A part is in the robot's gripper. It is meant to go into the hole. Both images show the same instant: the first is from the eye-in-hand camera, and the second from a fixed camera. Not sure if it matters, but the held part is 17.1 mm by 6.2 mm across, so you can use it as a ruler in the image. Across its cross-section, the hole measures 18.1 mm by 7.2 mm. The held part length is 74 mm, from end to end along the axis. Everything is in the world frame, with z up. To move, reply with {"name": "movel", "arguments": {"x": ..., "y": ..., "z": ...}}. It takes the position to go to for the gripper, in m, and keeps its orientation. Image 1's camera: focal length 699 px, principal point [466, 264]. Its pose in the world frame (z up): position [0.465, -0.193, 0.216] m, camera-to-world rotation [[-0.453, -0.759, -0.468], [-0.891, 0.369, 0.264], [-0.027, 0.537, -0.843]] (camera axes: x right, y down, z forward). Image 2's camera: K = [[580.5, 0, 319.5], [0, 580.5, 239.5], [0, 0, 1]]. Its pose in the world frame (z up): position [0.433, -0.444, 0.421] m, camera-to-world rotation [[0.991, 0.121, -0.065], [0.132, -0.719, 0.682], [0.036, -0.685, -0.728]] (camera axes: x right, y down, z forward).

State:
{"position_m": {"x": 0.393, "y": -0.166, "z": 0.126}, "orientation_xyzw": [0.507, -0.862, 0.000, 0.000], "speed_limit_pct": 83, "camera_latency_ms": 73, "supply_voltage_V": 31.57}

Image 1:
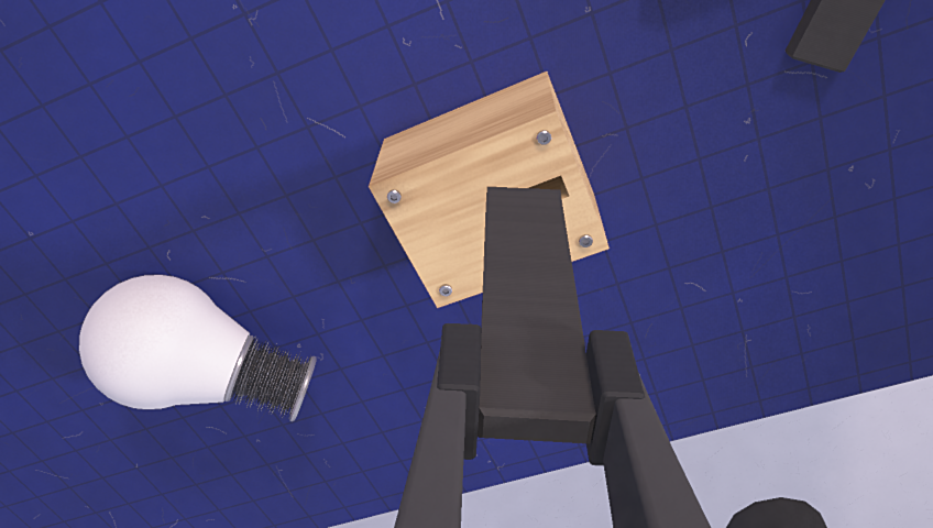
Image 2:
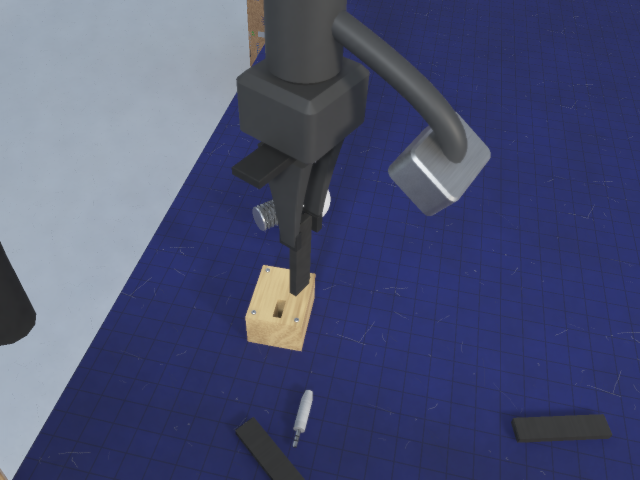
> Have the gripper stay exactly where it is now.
{"name": "movel", "arguments": {"x": 0.393, "y": -0.166, "z": 0.126}}
